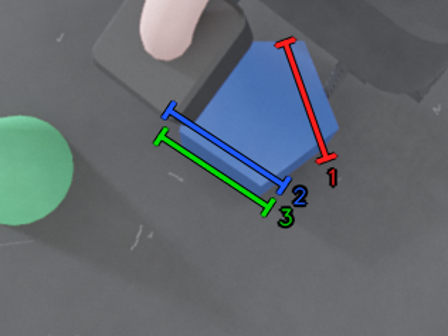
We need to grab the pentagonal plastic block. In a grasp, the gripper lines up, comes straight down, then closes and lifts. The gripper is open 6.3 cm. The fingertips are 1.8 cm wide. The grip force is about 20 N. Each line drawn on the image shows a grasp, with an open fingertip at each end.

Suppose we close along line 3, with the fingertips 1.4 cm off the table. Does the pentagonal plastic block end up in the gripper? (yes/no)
yes
